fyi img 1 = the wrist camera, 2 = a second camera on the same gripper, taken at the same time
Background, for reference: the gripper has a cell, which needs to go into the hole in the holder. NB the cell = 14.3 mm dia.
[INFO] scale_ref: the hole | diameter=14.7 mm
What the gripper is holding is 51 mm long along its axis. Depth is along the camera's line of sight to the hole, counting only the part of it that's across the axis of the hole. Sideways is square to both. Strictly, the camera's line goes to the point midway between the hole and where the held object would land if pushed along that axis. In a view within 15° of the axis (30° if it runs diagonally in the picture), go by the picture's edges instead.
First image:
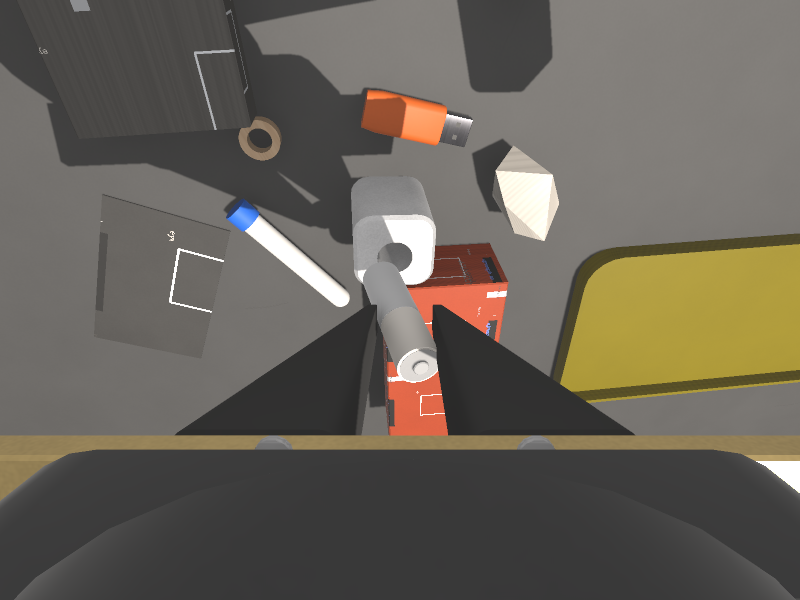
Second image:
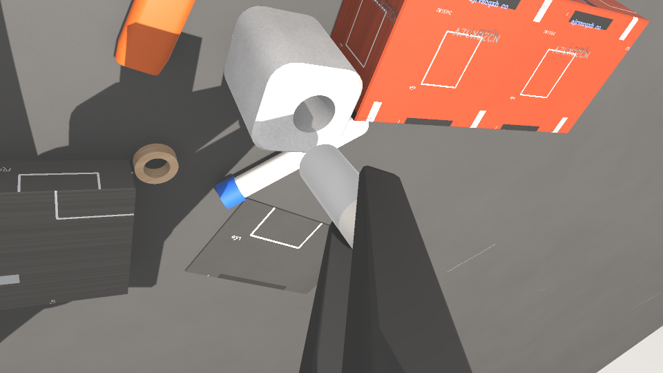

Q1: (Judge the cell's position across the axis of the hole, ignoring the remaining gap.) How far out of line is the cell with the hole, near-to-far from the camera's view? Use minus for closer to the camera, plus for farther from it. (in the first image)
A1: -3.0 mm
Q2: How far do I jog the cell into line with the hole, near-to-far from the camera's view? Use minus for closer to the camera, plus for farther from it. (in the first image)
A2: +3.0 mm
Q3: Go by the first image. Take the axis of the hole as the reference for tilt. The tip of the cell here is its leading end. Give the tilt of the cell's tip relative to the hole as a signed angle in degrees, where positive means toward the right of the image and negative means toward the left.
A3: -10°
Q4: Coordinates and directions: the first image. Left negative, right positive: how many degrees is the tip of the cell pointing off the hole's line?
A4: -10°
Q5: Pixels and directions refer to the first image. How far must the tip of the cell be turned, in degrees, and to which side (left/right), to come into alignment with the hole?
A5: 10 degrees, right
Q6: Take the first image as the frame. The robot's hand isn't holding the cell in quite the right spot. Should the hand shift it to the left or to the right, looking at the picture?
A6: It should shift it to the right.
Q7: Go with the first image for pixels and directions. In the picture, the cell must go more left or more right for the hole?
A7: More right
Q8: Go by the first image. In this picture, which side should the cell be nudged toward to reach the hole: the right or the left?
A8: It should be nudged toward the right.
